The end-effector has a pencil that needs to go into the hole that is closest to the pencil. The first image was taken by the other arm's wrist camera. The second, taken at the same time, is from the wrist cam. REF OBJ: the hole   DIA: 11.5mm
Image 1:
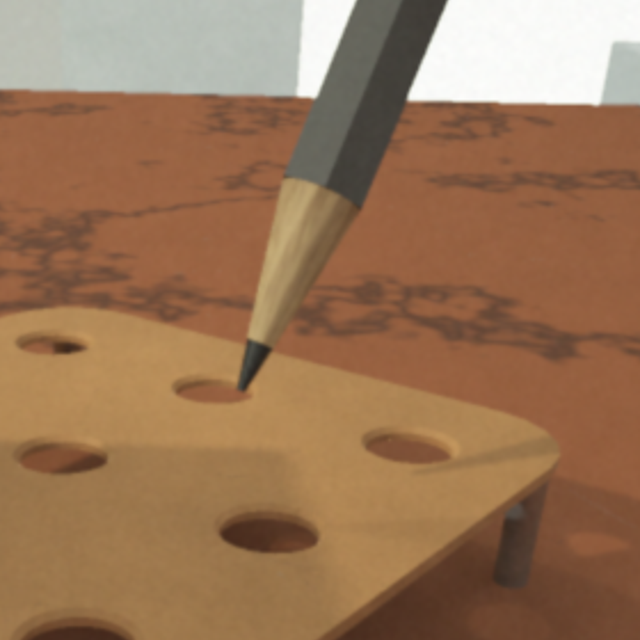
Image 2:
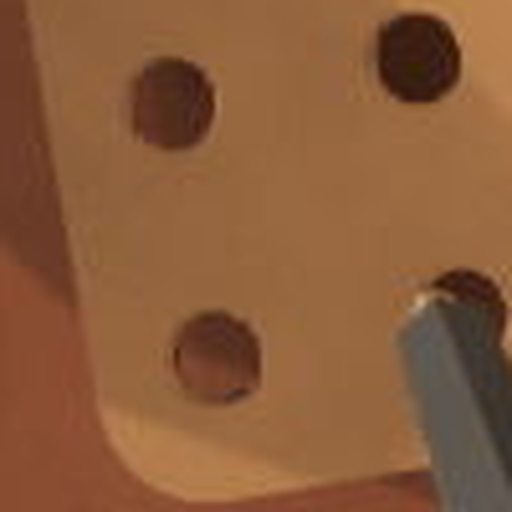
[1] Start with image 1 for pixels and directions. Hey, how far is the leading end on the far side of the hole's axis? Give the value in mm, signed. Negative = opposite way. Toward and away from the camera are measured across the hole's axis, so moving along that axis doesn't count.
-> 6.4
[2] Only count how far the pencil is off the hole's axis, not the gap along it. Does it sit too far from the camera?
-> Yes.
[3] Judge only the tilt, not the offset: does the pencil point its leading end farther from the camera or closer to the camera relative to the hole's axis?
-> closer
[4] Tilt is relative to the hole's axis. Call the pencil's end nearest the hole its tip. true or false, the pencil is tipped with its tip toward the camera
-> true
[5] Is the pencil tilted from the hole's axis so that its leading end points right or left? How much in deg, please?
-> 20° left
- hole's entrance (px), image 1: (270, 527)
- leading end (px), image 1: (240, 391)
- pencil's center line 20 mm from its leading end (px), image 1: (312, 217)
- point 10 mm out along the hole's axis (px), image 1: (275, 444)
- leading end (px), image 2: (425, 290)
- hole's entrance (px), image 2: (461, 317)
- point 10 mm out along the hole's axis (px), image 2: (426, 344)
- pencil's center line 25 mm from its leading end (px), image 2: (448, 350)
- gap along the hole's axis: 13.6 mm
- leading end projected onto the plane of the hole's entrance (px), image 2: (473, 257)
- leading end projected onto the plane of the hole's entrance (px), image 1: (234, 501)
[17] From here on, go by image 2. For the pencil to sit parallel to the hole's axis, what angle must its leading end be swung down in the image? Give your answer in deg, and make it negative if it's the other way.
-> -1
